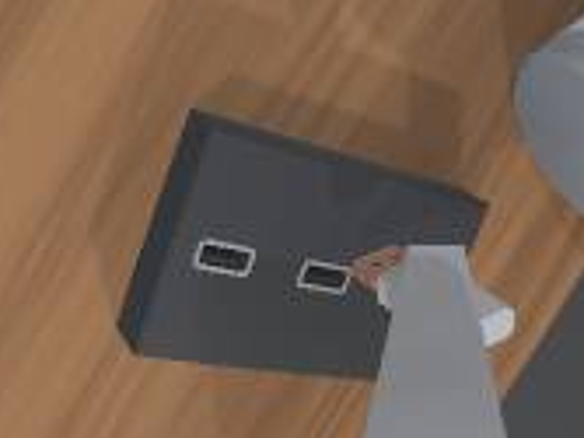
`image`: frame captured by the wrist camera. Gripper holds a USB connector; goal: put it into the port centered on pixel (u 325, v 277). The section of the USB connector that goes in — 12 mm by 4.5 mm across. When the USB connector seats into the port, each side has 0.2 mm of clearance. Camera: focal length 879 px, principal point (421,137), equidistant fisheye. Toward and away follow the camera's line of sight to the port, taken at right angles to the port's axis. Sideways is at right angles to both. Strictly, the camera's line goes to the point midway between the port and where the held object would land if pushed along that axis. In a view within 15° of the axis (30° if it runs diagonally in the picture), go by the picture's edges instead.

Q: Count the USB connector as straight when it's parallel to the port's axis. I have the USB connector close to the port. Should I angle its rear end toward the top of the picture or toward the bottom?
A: Bottom

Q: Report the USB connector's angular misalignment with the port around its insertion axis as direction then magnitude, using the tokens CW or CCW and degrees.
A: CCW 30

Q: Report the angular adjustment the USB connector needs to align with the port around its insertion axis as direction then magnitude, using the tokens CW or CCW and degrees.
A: CW 30

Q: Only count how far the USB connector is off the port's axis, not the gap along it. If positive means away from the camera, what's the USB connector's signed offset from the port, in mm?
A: +2 mm

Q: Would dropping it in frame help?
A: Yes
